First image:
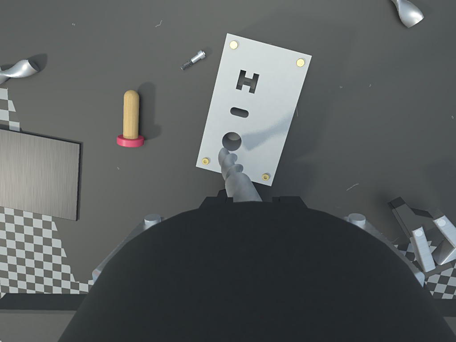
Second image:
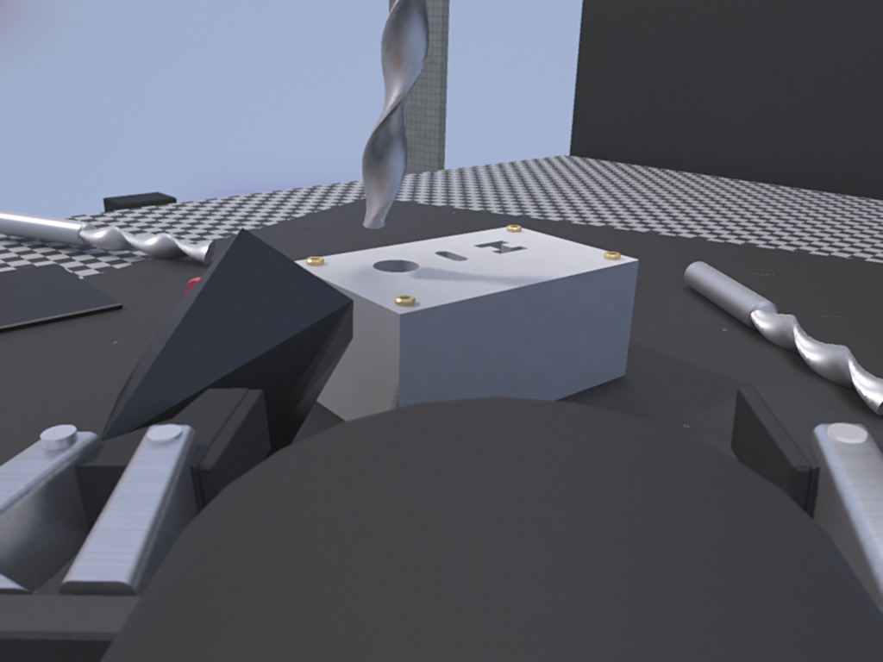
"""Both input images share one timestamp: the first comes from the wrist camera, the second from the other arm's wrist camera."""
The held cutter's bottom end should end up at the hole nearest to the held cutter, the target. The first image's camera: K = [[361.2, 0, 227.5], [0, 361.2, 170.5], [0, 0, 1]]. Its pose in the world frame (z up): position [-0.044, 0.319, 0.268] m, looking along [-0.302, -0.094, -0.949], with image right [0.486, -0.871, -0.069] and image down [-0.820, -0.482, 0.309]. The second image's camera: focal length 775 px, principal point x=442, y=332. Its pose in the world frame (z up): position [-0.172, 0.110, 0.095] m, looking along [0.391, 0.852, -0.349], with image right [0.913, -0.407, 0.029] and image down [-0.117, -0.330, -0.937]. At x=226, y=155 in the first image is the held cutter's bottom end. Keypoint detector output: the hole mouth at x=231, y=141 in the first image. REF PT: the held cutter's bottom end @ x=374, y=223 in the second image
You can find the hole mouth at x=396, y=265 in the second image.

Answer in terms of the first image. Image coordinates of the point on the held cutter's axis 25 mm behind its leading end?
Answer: x=229, y=163
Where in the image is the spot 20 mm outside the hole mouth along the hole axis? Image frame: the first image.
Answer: x=229, y=149
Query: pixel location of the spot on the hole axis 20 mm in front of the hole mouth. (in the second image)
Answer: x=396, y=193
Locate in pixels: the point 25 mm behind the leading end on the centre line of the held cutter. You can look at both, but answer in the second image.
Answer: x=390, y=129
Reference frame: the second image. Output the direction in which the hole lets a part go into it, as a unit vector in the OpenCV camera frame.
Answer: [-0.03, 0.94, 0.35]
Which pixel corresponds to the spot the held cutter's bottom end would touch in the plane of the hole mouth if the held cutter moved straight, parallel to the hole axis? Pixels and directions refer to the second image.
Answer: x=374, y=268
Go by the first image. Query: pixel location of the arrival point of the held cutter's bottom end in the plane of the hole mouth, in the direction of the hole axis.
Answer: x=227, y=150
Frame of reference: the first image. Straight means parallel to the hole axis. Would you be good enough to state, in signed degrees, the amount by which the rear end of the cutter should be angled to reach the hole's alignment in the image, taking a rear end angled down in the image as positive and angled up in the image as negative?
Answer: +5°
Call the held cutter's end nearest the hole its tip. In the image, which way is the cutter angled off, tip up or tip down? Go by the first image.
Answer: Tip down
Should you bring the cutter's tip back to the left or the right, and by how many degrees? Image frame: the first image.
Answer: The right, 8°
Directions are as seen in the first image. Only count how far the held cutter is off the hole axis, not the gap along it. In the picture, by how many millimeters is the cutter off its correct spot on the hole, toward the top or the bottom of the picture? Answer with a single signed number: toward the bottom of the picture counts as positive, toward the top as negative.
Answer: +6.2 mm
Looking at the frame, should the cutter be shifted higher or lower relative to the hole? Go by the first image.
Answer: Higher
